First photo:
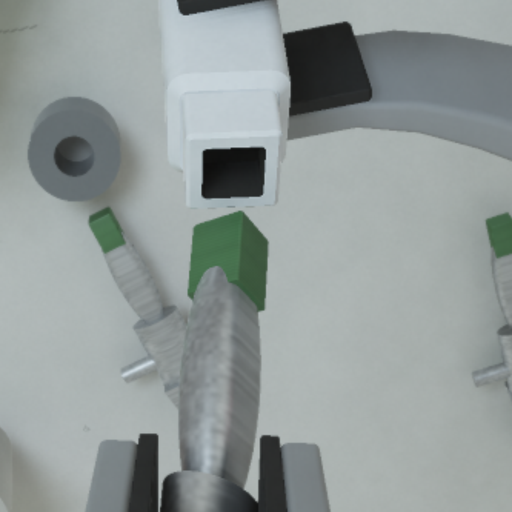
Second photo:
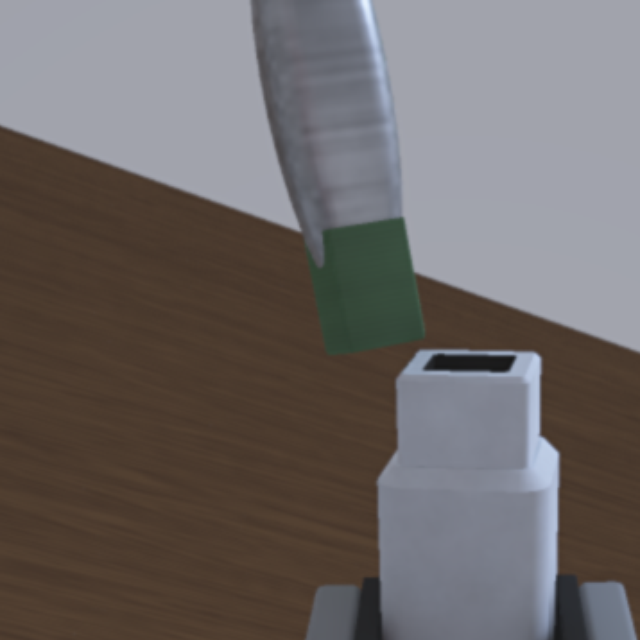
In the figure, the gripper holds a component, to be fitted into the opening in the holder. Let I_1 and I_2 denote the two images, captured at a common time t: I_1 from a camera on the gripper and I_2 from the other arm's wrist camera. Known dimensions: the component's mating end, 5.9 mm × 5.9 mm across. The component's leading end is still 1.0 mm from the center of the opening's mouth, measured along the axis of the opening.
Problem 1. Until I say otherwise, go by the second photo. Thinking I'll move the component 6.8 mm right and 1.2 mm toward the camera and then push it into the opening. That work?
Not yet. Tilt the component's back end 10° right and 9° toward the camera, pivoting on its tip. Twist it 31° clockwise, as seen from its back end. Then make that move, and push it straight in.
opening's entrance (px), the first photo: (233, 173)
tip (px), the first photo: (231, 232)
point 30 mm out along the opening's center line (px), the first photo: (259, 406)
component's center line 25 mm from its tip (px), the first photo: (215, 448)
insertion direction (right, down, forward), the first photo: [-0.04, -0.81, 0.58]
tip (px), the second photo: (375, 347)
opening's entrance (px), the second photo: (470, 362)
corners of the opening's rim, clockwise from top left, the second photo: (433, 353), (517, 355), (509, 372), (420, 370)
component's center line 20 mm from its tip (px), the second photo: (320, 56)
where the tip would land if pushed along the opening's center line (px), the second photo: (376, 360)
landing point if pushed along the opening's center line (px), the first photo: (230, 226)
